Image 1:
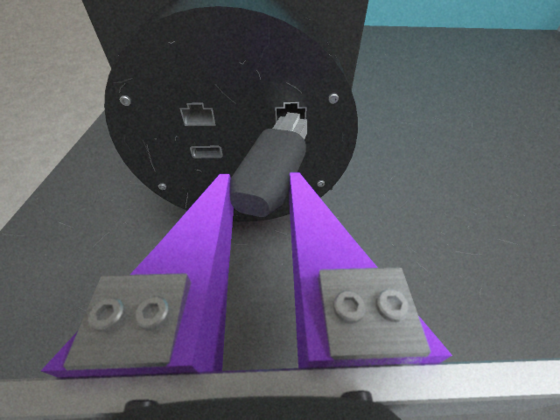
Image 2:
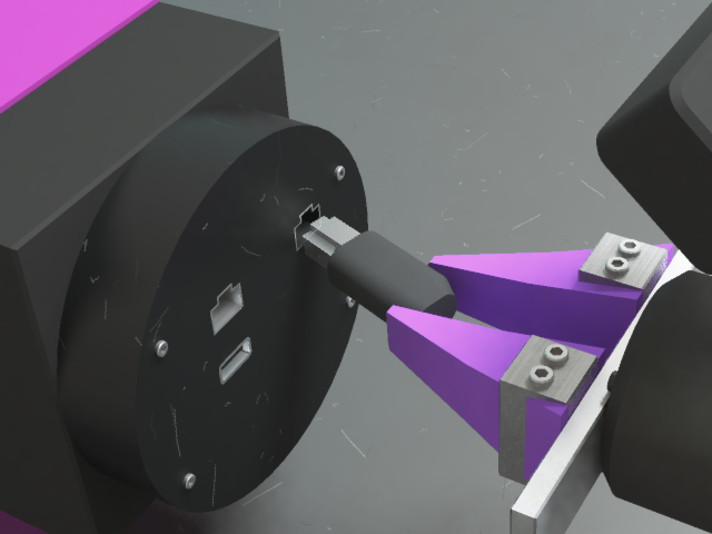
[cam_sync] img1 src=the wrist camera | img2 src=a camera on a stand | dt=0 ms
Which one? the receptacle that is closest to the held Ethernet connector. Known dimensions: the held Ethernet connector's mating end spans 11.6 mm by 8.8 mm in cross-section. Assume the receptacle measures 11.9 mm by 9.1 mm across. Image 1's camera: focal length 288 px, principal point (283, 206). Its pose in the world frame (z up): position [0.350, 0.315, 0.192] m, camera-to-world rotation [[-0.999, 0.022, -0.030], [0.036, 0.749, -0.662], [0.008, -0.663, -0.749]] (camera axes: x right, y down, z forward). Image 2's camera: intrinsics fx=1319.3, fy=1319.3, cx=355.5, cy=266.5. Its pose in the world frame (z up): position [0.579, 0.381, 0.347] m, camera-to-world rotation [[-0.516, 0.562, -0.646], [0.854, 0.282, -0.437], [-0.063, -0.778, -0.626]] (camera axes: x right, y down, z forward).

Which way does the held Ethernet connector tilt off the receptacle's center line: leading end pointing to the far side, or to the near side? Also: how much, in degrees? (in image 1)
5° to the far side
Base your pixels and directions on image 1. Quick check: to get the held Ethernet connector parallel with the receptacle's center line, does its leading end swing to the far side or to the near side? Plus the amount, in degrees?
5° to the near side
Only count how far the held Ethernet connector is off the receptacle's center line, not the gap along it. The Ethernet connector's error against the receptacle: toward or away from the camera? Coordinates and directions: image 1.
Away
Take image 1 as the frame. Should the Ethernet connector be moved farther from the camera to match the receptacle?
No
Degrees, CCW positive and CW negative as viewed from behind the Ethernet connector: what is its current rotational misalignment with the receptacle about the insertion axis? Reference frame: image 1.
3°
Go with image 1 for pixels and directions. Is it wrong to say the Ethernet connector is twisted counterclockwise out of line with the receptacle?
No
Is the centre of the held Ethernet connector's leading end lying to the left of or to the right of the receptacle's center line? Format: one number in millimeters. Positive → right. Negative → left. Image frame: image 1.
0.9
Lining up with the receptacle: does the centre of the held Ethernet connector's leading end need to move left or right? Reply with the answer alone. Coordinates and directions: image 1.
Left
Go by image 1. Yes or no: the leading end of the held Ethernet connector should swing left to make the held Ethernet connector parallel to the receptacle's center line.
Yes
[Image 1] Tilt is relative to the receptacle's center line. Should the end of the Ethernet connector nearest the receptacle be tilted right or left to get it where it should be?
left
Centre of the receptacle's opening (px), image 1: (290, 115)
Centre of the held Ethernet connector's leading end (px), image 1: (293, 124)
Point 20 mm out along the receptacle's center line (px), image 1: (293, 144)
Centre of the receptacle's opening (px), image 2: (307, 227)
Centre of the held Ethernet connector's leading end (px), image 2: (319, 235)
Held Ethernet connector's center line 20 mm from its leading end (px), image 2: (364, 265)
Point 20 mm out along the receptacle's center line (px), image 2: (369, 247)
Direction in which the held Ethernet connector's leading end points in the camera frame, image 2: [-0.63, -0.43, 0.65]
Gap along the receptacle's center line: 2.8 mm
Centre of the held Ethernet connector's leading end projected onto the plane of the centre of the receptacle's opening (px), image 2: (311, 232)
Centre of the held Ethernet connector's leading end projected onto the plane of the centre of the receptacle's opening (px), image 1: (293, 121)
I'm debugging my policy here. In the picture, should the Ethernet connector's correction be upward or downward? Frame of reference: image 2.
Upward
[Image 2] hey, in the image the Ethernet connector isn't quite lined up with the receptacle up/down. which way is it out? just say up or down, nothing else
down
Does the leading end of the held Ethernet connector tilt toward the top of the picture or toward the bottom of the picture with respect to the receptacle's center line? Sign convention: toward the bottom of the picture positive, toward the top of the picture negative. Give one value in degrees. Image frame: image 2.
-12
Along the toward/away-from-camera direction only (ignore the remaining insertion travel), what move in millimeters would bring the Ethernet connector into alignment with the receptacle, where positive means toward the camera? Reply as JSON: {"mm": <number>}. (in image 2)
{"mm": 2.7}
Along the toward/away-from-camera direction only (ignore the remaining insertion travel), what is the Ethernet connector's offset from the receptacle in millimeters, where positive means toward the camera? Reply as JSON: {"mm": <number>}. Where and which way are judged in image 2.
{"mm": -2.7}
